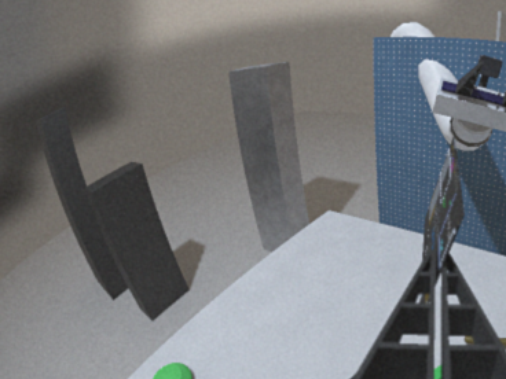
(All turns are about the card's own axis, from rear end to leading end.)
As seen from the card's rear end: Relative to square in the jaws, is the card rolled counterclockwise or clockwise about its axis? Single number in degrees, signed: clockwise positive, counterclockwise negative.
+15

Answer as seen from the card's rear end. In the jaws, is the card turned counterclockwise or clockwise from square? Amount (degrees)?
Clockwise, 15 deg

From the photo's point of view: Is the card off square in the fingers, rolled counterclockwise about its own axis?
No

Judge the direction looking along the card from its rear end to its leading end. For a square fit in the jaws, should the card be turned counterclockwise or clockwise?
Counterclockwise
